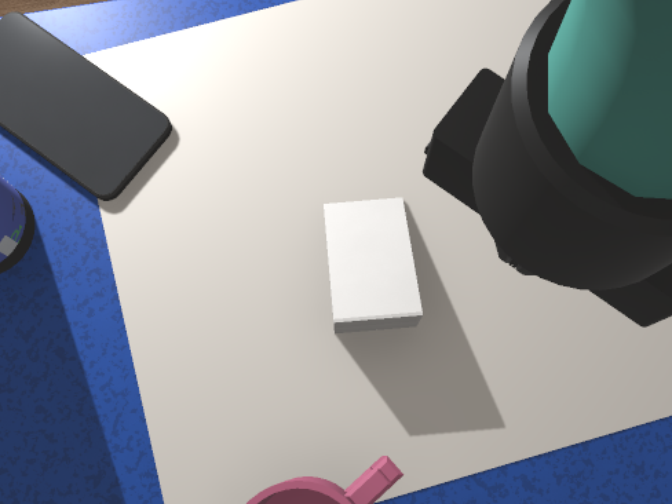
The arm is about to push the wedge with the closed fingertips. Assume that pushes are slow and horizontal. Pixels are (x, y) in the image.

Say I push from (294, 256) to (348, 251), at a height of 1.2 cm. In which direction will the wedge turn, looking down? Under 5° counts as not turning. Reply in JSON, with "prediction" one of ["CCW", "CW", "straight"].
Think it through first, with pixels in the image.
In the image, it goes mostly right.
The center of mass is at (371, 278).
The push's line passes above the center of mass.
Pushing right, above the center of mass, turns it clockwise.
Answer: {"prediction": "CW"}
